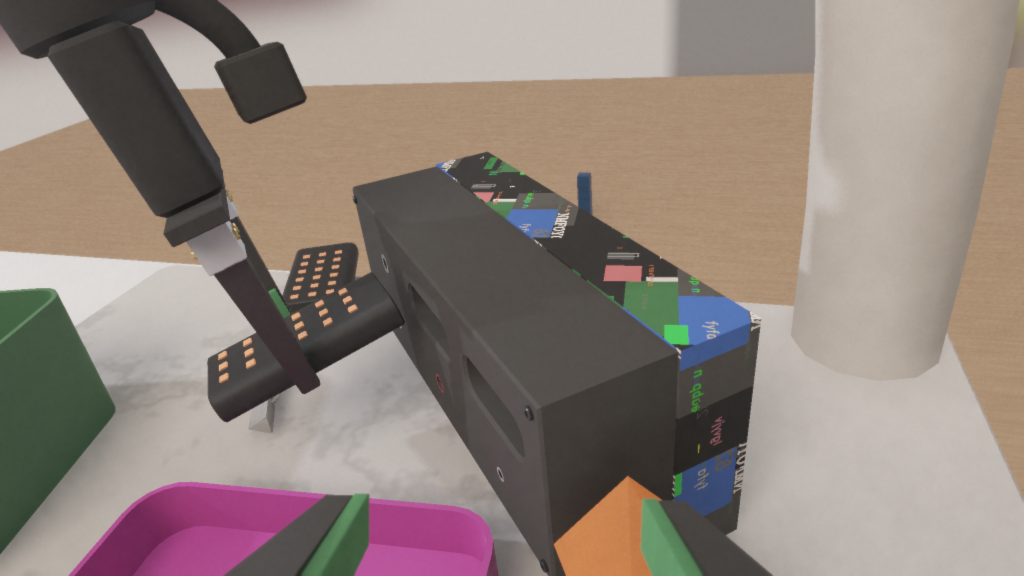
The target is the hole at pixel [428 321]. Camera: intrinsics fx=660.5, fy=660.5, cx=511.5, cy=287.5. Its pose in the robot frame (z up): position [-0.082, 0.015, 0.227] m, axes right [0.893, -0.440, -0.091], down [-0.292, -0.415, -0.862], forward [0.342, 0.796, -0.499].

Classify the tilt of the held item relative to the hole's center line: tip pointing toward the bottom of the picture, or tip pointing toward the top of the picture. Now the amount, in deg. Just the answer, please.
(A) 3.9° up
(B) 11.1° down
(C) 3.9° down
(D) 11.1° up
D
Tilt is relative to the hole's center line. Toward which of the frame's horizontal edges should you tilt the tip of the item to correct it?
Toward the bottom edge
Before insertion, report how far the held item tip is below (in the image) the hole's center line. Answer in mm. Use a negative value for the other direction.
-16
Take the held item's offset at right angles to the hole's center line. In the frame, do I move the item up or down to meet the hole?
down
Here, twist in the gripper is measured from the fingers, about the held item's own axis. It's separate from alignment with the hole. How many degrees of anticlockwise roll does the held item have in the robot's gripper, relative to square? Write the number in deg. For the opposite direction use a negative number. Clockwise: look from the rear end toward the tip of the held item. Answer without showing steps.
0.0
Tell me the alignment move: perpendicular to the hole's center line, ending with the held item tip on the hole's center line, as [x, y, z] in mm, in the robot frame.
[0.0, -30.4, -1.0]
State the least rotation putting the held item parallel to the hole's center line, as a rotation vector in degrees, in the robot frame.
[0, 13, 0]
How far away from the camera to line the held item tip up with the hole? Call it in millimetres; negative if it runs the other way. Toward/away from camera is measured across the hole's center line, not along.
-26
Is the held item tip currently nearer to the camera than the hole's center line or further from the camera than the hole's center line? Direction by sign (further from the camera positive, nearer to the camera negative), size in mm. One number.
26
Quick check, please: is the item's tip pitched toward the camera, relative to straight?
Yes
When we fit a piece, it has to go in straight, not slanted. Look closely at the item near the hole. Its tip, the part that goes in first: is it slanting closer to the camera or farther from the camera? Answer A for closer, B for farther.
A
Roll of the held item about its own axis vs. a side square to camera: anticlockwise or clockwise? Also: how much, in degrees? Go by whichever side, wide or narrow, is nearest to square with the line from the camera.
23.5° clockwise
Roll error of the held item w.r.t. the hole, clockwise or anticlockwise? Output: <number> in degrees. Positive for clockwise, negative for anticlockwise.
-7.3
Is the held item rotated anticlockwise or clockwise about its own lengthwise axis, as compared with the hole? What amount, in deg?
7.3° anticlockwise
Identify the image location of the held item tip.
[388, 296]
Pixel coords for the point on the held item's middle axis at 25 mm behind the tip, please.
[339, 322]
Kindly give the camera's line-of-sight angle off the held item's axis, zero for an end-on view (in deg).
86.7
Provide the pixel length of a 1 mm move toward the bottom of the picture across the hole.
2.3
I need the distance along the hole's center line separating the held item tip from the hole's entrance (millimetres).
9
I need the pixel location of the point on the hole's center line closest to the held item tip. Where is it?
[409, 328]
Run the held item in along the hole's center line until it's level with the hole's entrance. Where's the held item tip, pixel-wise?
[406, 290]
